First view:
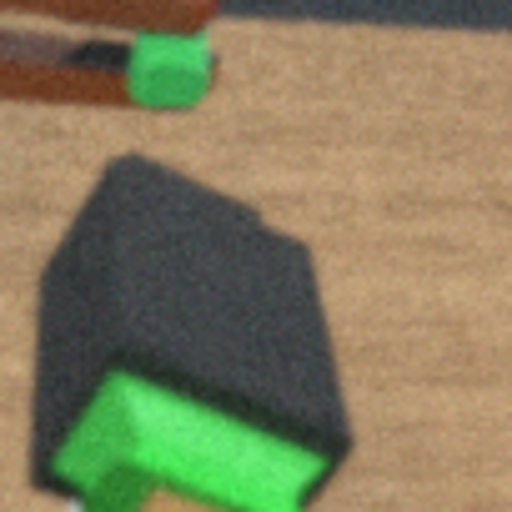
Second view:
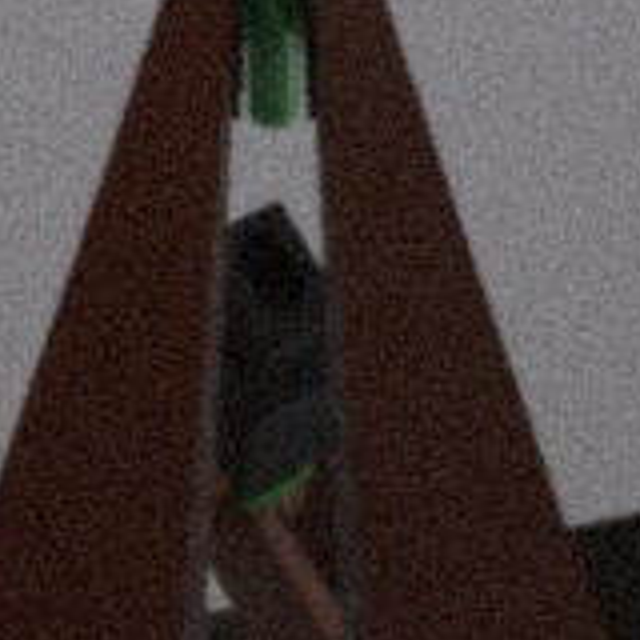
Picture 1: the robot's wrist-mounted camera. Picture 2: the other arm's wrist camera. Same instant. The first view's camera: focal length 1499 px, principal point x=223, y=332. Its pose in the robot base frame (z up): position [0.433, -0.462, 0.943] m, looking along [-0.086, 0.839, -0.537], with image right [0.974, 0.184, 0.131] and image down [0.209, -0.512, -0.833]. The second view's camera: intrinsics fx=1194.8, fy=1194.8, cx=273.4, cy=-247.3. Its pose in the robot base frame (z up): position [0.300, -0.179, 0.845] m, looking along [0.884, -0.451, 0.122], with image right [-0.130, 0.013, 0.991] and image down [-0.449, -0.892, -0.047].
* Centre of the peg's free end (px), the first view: x=168, y=86
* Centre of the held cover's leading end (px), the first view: x=171, y=220
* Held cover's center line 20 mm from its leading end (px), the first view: x=179, y=318
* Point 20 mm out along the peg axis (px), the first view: x=163, y=143
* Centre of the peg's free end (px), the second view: x=273, y=87
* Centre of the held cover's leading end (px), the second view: x=272, y=271
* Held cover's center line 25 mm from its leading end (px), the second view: x=260, y=349
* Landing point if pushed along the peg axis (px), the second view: x=272, y=76
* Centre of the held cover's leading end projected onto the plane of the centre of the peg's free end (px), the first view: x=178, y=87
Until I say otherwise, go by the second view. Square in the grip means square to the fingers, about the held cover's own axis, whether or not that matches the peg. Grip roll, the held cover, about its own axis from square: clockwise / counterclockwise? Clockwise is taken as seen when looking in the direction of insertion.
Clockwise
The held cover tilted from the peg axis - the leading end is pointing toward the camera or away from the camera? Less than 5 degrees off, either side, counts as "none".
none
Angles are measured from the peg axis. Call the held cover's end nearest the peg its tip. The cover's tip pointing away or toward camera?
toward
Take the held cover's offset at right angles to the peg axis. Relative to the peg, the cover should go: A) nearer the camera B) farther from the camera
A
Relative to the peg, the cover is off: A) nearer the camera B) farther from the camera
B
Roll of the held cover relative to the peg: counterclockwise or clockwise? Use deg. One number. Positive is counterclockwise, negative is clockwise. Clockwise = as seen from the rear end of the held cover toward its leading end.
-30
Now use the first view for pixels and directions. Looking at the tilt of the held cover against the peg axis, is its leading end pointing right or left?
Left
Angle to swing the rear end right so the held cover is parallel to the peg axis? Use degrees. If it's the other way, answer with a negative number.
-4
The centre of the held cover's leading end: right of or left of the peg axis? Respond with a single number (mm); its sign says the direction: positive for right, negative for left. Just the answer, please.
1.5
